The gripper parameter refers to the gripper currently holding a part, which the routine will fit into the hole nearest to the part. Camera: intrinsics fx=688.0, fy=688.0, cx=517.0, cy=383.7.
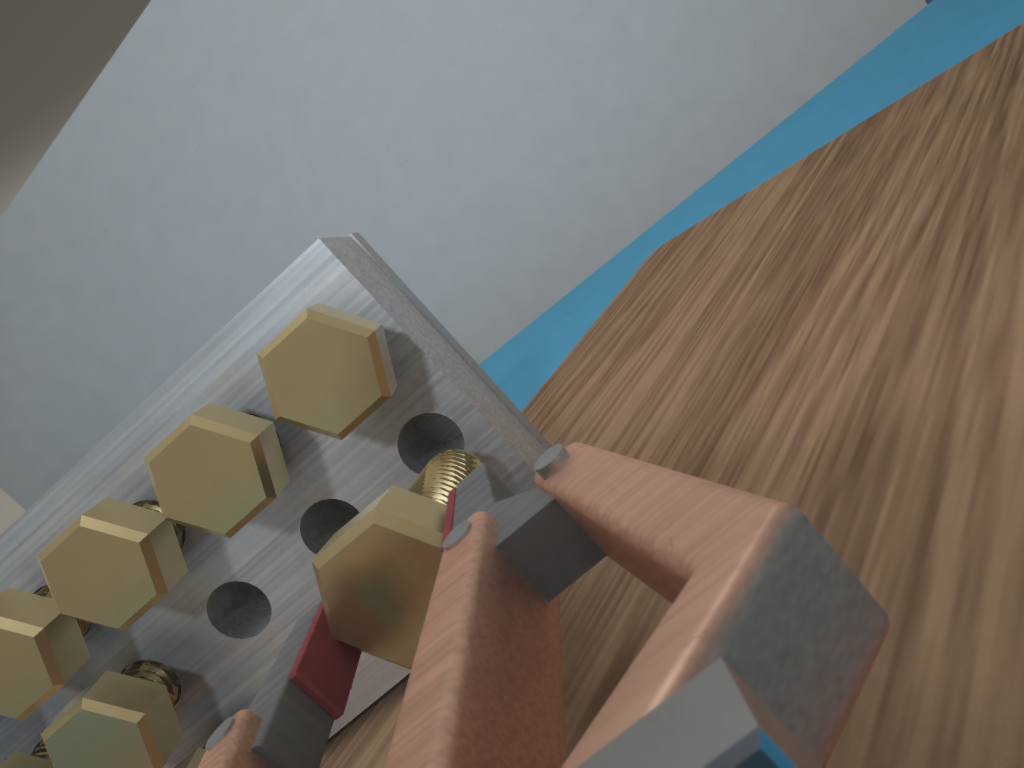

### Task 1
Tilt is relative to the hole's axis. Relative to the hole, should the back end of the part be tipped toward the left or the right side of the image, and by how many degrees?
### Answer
Toward the right side, 8 degrees
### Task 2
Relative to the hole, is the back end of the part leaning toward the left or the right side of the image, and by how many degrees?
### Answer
Toward the left side, 8 degrees
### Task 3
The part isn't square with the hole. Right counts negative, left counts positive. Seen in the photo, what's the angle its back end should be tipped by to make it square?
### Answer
-8°
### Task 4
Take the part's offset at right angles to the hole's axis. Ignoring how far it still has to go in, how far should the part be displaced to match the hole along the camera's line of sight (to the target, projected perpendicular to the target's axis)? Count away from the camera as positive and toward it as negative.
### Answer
-3 mm
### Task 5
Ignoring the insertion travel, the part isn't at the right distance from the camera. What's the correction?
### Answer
Bring it closer to the camera.
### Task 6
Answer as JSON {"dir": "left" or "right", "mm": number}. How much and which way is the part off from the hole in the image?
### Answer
{"dir": "right", "mm": 8}
